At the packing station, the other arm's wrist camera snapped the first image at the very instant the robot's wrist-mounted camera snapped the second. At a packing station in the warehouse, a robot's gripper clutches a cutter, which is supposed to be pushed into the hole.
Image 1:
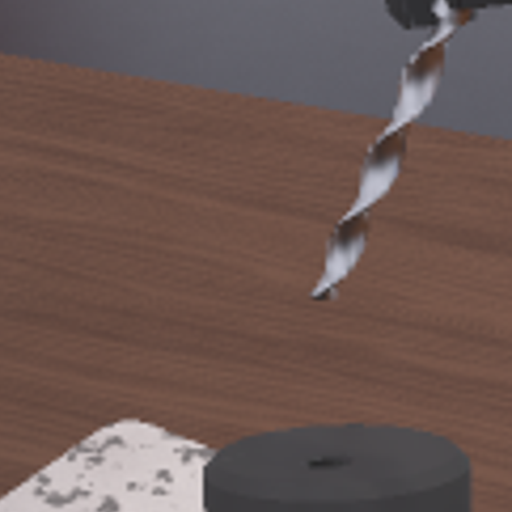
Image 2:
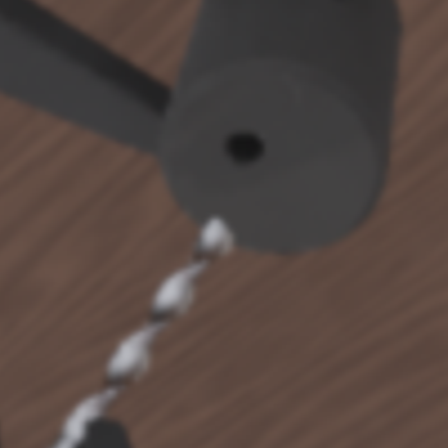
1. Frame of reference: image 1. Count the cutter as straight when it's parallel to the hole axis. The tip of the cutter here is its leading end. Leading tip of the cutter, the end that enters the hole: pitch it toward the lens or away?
Toward the lens
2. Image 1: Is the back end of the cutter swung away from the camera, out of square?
No
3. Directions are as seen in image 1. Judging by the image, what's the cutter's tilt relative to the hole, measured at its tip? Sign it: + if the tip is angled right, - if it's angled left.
-23°
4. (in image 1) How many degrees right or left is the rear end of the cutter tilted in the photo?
23° right.
